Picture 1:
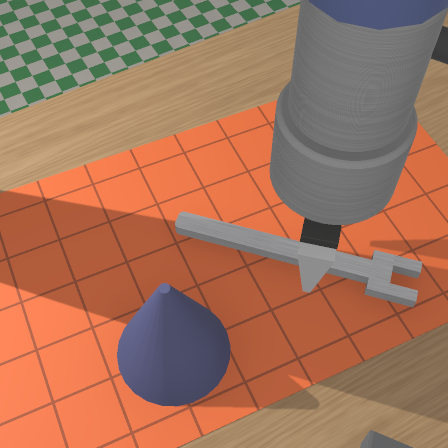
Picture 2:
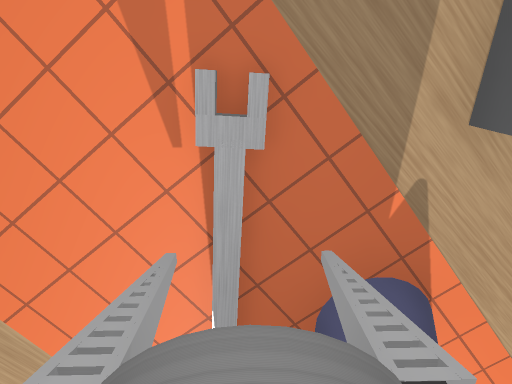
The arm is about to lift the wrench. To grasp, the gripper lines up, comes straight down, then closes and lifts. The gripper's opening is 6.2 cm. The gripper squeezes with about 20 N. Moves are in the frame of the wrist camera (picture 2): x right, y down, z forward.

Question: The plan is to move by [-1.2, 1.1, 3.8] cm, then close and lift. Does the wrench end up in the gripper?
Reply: Yes

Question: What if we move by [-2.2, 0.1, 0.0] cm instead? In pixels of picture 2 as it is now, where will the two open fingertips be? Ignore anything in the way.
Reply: [126, 260] and [271, 258]

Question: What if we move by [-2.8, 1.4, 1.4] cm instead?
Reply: [124, 281] and [256, 279]
